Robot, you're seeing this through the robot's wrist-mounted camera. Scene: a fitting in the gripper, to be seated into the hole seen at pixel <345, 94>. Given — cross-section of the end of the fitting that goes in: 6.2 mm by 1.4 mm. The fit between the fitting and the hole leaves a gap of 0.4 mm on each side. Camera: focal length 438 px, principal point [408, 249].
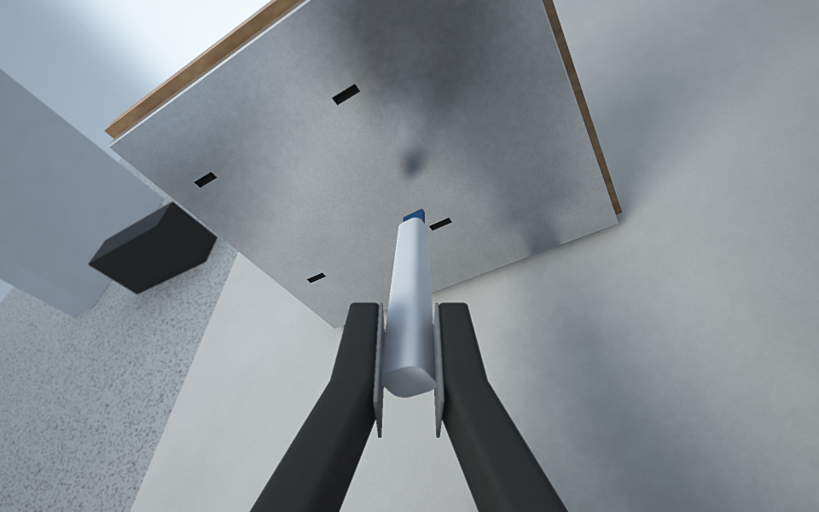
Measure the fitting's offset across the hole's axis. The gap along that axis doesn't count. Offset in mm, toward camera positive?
-28.1 mm
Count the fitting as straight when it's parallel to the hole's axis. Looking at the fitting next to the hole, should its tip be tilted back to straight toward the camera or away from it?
Its tip should be tilted back toward the camera.
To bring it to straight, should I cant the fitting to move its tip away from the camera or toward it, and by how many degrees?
Tip toward the camera, 4°
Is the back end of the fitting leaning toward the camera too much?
Yes
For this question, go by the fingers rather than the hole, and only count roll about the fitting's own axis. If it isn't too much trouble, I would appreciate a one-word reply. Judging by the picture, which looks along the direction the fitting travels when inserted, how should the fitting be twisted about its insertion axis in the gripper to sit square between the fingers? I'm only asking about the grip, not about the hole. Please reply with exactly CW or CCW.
CW
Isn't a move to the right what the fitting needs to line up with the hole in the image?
No
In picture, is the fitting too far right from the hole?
Yes
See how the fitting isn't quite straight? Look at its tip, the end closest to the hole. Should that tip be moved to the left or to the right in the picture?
Left
